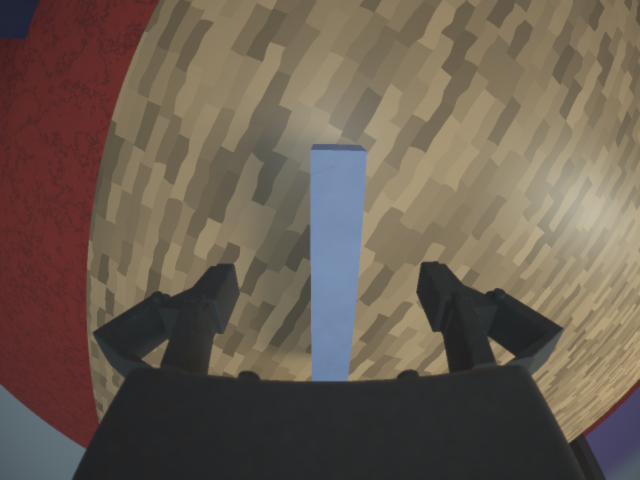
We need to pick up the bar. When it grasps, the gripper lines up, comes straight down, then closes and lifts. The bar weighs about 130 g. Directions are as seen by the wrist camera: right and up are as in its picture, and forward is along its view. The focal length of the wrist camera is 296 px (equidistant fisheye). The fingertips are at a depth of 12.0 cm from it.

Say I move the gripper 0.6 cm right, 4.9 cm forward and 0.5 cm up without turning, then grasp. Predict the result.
The fingers miss it, and close on air.

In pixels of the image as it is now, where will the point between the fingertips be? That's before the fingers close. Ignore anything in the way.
(336, 259)

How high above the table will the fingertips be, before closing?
3.4 cm

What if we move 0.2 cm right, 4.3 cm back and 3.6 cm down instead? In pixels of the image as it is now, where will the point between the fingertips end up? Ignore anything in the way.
(338, 416)

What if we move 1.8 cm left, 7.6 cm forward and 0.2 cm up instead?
(297, 261)
